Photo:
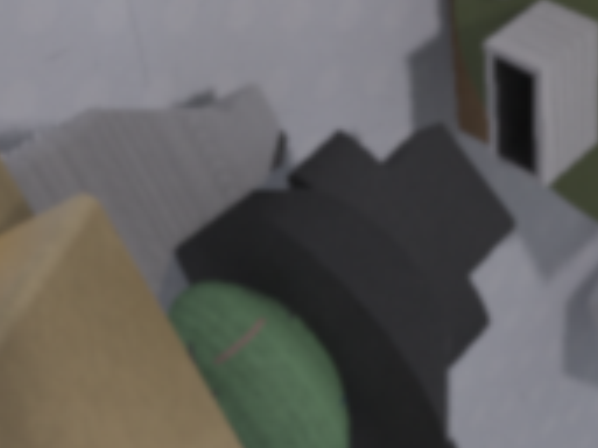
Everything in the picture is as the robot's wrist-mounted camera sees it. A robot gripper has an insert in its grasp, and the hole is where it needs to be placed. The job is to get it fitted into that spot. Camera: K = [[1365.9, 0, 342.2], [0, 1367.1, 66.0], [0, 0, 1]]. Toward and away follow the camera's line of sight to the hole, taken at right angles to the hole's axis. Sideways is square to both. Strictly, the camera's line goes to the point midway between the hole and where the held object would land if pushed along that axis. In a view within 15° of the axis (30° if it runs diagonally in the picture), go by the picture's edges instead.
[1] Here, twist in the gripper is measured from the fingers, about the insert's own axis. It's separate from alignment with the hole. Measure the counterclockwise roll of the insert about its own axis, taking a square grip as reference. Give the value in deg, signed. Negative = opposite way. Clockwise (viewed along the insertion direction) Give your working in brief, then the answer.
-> Across its tip, its midline runs from (431, 125) to (504, 224)
Square in the fingers, that would run from (434, 125) to (500, 224)
So it's rolled about 6° counterclockwise
Answer: 6
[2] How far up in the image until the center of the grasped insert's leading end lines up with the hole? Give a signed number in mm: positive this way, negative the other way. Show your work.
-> Tip at (468, 175), hole at (515, 116)
Gap along the axis ≈ 12.6 mm
Pushed straight in, it lands at (521, 130)
Its miss has a component of 15.3 px down in the image
Scale that way ≈ 6.57 px/mm
Offset = 15.3 / 6.57 = 2.3 mm
Answer: 2.3
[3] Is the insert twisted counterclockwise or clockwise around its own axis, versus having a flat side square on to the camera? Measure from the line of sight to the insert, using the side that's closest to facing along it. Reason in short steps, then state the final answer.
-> Across its tip, its midline runs from (431, 125) to (504, 224)
Square to the camera, that would run from (423, 130) to (512, 220)
So it's rolled about 16° clockwise
Answer: clockwise
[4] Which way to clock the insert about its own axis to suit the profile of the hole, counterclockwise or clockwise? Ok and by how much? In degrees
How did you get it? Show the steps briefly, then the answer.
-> Across its tip, its midline runs from (431, 125) to (504, 224)
Matched to the hole, that would run from (461, 130) to (474, 217)
So it's rolled about 40° counterclockwise
Answer: clockwise, 40°
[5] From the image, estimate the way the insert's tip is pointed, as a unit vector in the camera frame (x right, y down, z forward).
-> [0.66, -0.57, 0.49]
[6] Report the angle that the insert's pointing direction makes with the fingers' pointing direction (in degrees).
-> 54°
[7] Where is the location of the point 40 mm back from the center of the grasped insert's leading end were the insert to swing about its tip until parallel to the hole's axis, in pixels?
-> (272, 336)
